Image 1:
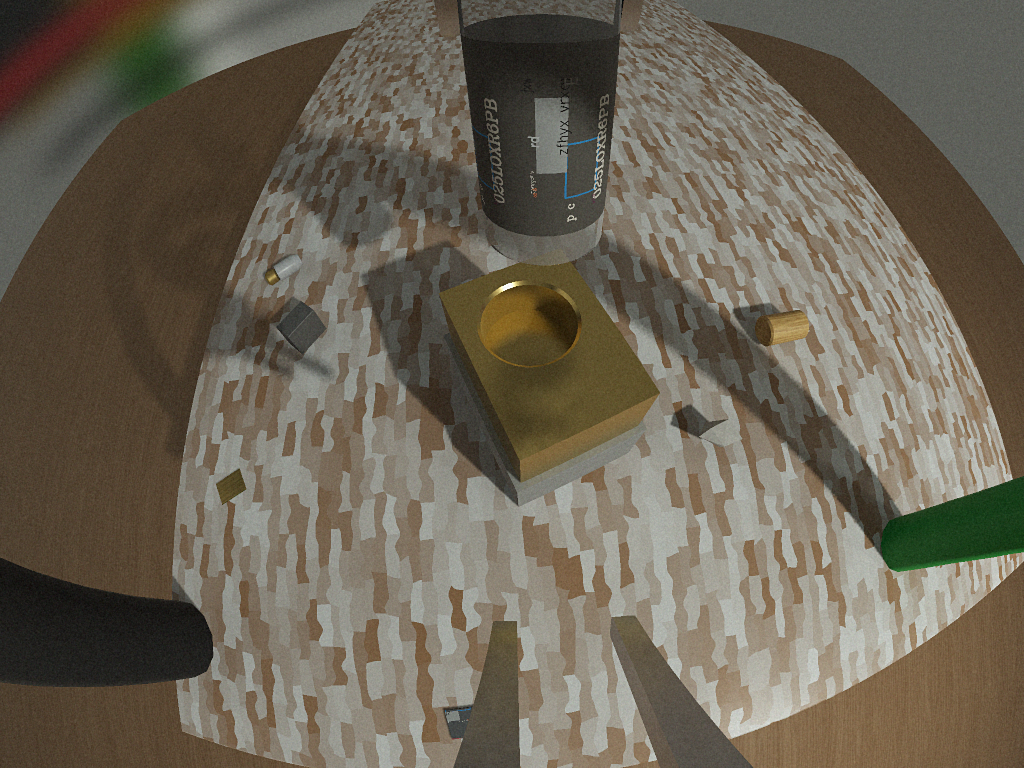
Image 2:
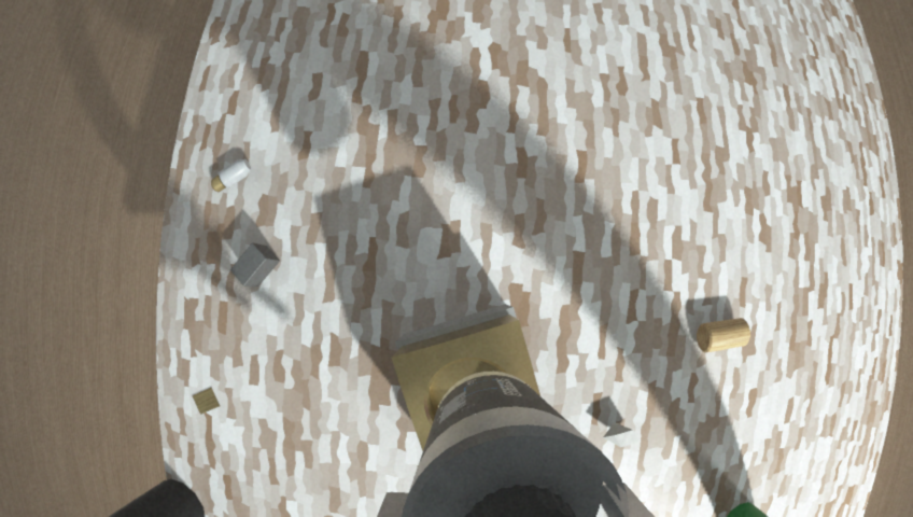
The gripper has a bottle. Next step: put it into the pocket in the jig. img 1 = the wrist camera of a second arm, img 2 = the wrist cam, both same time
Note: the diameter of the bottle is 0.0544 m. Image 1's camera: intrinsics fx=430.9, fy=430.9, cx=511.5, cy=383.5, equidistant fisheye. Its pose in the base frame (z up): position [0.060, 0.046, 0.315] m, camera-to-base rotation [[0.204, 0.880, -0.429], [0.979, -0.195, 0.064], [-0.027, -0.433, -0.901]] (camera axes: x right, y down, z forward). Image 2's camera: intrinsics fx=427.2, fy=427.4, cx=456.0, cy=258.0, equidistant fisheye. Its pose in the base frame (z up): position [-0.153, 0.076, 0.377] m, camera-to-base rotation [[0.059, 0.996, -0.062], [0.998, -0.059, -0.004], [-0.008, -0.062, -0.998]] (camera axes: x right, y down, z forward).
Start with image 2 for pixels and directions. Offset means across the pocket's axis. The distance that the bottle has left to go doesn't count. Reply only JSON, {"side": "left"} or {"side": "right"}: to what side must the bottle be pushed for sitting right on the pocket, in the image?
{"side": "left"}

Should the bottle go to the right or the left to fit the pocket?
It should go to the left.

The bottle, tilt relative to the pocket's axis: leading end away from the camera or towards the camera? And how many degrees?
away, 6°

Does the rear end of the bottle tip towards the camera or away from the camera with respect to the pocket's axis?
towards

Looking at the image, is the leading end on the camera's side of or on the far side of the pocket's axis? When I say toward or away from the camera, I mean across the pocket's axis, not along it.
camera's side

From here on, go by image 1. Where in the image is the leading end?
x=543, y=229

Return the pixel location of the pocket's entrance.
x=529, y=320

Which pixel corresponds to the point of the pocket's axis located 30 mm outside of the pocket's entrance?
x=529, y=288

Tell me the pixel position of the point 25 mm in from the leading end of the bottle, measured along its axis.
x=543, y=185

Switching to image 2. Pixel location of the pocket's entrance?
x=471, y=403

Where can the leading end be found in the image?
x=490, y=424

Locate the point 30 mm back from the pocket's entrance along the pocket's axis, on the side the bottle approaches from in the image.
x=472, y=417

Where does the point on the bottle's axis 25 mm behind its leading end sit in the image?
x=493, y=436

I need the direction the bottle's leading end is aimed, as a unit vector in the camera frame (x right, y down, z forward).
[0.02, 0.16, 0.99]

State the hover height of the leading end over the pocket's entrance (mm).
65.1 mm

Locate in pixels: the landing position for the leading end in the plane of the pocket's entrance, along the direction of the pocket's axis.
x=483, y=392

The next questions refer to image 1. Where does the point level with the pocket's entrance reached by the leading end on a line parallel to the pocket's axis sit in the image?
x=539, y=309

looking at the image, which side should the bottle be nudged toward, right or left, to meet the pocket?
left

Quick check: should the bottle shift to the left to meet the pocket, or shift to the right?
It should shift to the left.
